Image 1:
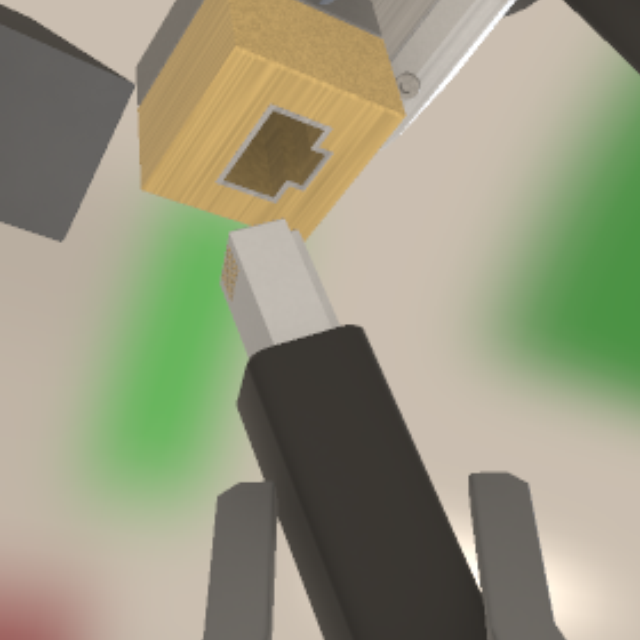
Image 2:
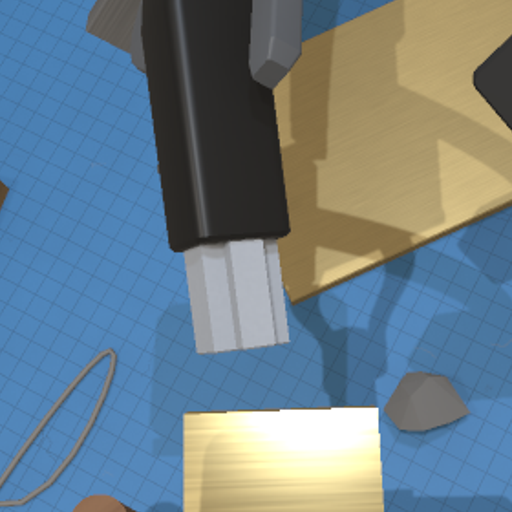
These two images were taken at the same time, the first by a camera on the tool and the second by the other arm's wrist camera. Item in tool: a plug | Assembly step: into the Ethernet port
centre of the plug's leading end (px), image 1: (250, 250)
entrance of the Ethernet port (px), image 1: (273, 155)
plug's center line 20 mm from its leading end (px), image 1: (313, 403)
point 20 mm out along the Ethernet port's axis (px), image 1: (293, 277)
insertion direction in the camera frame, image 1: [-0.16, -0.71, 0.69]
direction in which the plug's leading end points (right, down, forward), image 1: [-0.38, -0.82, 0.43]
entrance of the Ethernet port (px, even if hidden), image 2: (281, 428)
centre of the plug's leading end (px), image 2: (243, 349)
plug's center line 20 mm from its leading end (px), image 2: (225, 208)
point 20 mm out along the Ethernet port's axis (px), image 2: (276, 292)
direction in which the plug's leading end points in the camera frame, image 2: [0.12, 0.99, 0.05]
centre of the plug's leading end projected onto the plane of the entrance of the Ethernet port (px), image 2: (245, 432)
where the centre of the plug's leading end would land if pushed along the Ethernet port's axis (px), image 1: (240, 179)

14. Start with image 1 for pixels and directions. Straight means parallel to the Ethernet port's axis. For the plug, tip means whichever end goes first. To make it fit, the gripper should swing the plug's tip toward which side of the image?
Right

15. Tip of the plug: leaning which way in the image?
Left

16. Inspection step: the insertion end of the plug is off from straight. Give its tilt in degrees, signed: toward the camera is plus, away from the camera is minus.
16°

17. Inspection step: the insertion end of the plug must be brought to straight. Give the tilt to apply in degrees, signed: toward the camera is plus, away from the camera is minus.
-16°

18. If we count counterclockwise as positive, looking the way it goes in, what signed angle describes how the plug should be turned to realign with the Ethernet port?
-26°

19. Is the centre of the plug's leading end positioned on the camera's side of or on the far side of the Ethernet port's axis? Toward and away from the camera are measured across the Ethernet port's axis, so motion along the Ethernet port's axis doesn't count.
far side

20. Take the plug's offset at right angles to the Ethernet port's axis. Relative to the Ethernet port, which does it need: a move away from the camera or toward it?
toward
